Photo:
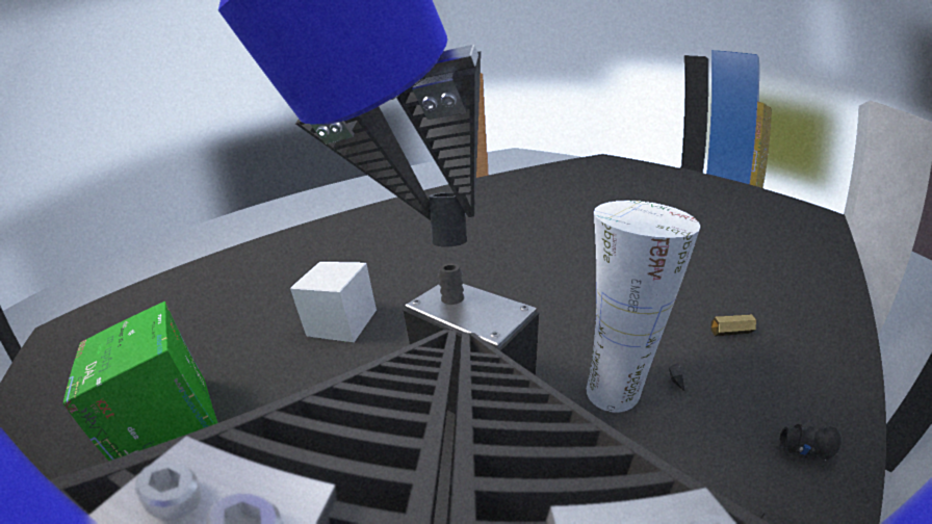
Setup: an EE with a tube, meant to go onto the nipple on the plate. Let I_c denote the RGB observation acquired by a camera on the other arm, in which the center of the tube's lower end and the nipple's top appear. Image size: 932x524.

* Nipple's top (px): [449, 267]
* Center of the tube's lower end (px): [449, 242]
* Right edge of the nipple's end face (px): [459, 266]
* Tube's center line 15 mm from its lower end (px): [448, 217]
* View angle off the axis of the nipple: 63.7 degrees
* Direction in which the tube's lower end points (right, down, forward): [0.04, 0.94, 0.33]
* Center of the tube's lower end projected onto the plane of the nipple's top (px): [452, 271]
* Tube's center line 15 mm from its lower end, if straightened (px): [447, 218]
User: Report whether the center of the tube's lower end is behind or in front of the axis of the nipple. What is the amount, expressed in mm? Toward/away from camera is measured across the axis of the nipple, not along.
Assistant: In front, 5.4 mm
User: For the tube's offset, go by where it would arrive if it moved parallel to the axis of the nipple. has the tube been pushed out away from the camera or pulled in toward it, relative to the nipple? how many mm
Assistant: pulled in toward the camera, 5.4 mm
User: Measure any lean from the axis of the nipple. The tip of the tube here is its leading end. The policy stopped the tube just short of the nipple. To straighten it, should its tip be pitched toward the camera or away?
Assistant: Its tip should be pitched away from the camera.
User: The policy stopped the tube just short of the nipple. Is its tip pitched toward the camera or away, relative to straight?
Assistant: Its tip is pitched toward the camera.
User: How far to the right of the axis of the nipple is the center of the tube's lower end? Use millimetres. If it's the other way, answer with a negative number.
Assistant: 1.4
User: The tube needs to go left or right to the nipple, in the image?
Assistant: Left
